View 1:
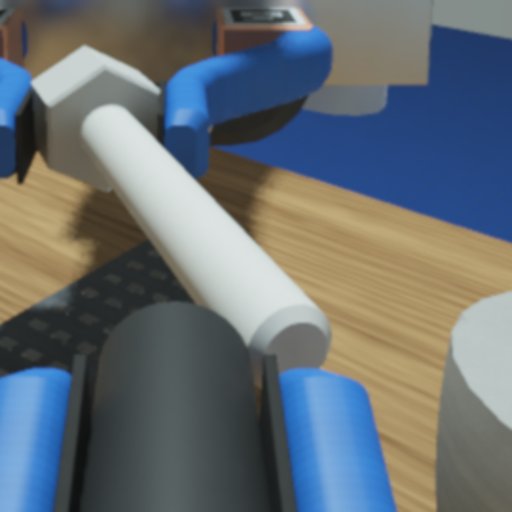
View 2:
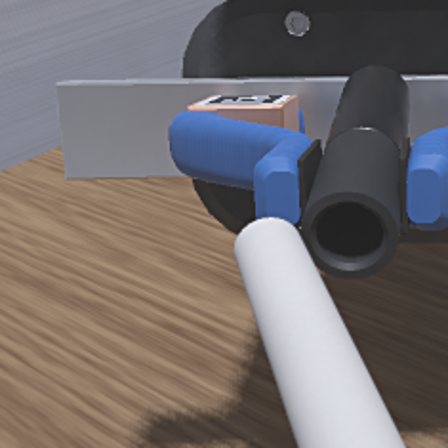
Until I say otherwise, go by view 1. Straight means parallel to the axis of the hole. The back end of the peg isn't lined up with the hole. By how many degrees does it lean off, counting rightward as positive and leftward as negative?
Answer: -21°
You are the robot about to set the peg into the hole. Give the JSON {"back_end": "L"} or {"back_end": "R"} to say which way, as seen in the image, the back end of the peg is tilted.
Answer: {"back_end": "L"}
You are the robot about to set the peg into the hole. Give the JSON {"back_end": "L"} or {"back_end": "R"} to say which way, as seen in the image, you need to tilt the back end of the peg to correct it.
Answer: {"back_end": "R"}
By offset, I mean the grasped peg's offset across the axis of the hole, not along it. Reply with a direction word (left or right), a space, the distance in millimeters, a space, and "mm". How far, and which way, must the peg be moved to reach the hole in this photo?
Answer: left 10 mm
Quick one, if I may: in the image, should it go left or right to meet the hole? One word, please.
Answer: left
